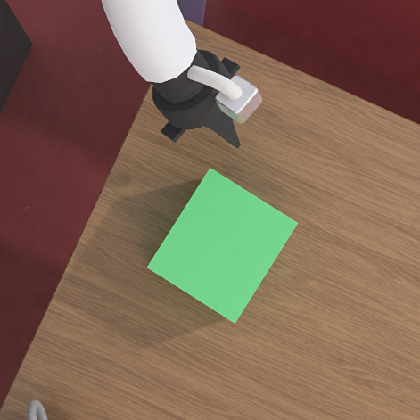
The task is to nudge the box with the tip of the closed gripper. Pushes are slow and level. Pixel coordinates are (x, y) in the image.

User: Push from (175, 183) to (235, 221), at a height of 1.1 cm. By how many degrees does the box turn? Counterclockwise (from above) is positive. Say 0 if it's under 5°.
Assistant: -28
